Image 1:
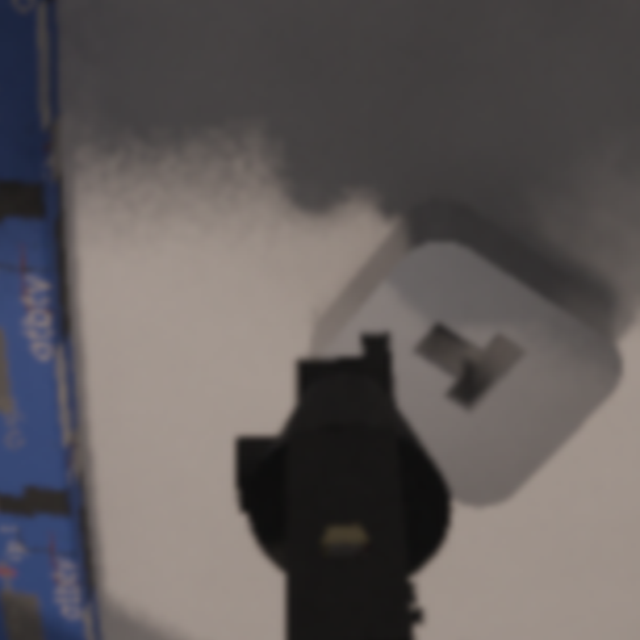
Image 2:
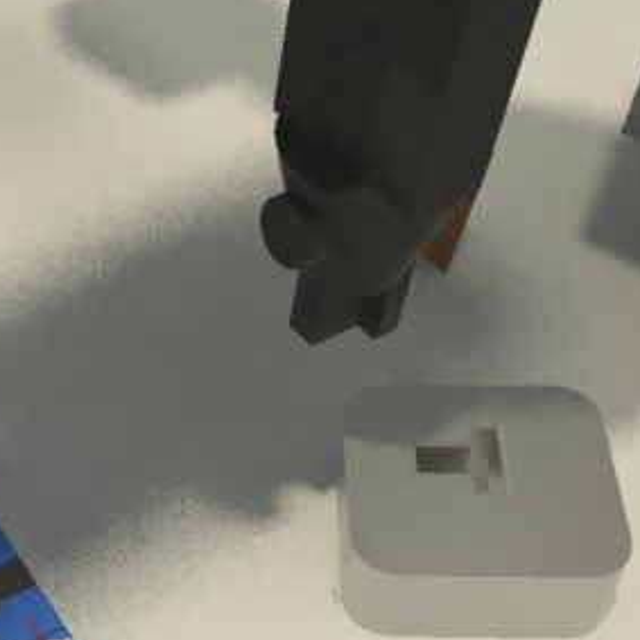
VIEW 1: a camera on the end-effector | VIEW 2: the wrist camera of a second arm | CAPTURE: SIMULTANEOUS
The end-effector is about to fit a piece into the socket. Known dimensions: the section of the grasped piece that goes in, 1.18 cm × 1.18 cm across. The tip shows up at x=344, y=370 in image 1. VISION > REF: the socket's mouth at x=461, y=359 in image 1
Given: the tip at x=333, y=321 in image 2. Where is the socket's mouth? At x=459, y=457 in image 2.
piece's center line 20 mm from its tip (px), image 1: x=348, y=476
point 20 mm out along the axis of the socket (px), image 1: x=464, y=438
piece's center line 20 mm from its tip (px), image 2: x=363, y=194
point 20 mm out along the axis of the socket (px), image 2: x=482, y=355
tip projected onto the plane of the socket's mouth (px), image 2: x=322, y=447
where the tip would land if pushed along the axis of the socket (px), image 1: x=356, y=279
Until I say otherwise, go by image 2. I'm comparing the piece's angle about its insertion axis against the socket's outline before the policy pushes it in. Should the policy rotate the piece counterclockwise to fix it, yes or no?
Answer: No.
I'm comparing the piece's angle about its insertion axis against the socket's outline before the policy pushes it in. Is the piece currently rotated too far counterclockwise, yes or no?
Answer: Yes.
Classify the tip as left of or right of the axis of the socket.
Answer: left
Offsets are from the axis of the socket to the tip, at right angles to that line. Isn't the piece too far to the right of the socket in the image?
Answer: No
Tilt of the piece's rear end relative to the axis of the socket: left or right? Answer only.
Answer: right
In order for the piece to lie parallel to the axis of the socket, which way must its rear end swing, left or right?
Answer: left
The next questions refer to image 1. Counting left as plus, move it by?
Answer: -16 mm
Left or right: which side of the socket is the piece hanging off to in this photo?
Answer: left
